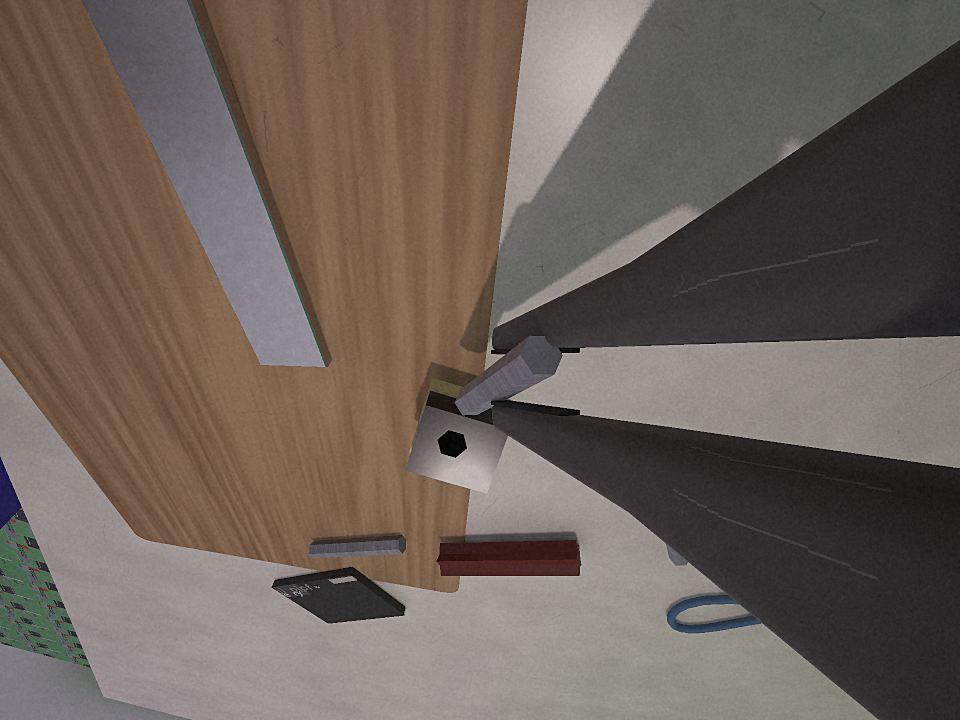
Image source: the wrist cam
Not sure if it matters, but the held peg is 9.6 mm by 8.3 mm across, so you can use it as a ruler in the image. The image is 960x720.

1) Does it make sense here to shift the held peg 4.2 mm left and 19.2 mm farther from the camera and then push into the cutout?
Not yet. Tilt the held peg's tail end 13 degrees left and 32 degrees farther from the camera, pivoting on its tip. Twist it 17 degrees clockwise, as seen from its tail end. Then make that move, and guide it straight in.

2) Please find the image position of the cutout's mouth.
(452, 444)

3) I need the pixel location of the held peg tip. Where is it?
(469, 402)

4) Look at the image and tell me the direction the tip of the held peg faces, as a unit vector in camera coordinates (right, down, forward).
[-0.28, 0.25, 0.93]

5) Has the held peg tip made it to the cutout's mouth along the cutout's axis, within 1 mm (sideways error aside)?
no

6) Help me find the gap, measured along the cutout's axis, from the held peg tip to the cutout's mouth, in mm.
8.6 mm

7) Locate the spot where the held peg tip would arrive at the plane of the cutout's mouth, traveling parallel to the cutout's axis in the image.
(469, 392)
